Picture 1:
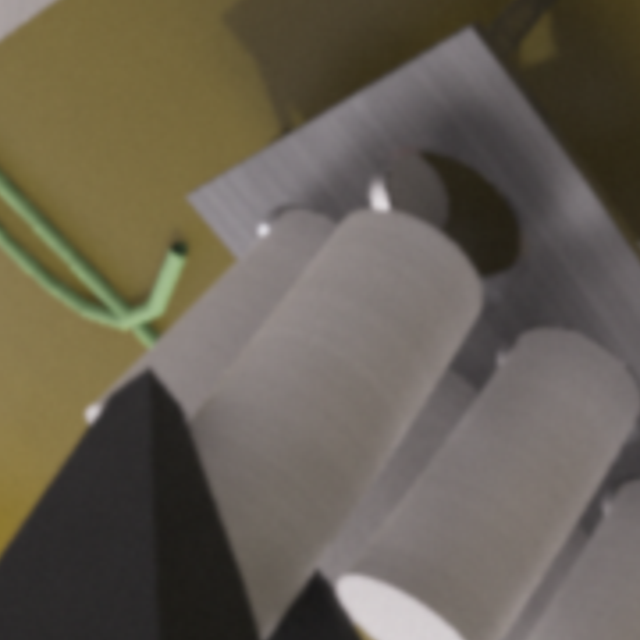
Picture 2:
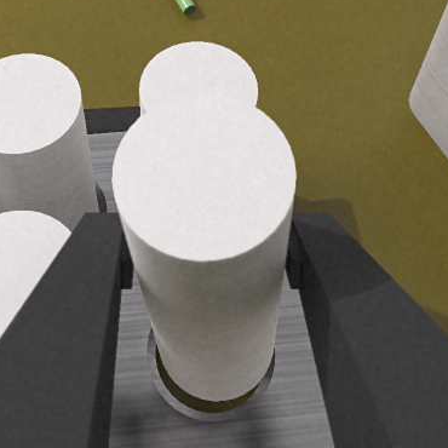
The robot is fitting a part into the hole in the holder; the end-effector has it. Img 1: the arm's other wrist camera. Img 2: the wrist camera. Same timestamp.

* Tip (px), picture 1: (408, 271)
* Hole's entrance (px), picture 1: (447, 221)
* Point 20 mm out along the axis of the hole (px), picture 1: (378, 304)
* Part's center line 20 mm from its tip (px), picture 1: (340, 369)
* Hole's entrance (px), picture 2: (210, 350)
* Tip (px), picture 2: (215, 337)
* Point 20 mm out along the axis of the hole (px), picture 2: (214, 319)
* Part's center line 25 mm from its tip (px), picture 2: (212, 298)
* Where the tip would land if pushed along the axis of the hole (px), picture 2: (213, 357)
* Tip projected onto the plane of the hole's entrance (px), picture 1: (452, 217)
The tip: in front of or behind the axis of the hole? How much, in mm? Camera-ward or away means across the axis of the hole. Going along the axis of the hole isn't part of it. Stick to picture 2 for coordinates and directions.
1.3 mm in front
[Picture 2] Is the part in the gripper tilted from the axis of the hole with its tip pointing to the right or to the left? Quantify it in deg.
3.5° right
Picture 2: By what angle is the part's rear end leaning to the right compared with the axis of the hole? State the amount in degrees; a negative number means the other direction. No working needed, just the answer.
-3.5
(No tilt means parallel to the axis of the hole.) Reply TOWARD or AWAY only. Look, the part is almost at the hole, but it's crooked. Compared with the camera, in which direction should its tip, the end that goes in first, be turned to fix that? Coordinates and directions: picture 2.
TOWARD
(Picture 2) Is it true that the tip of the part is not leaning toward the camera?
Yes
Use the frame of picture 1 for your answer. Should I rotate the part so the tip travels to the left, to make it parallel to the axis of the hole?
No
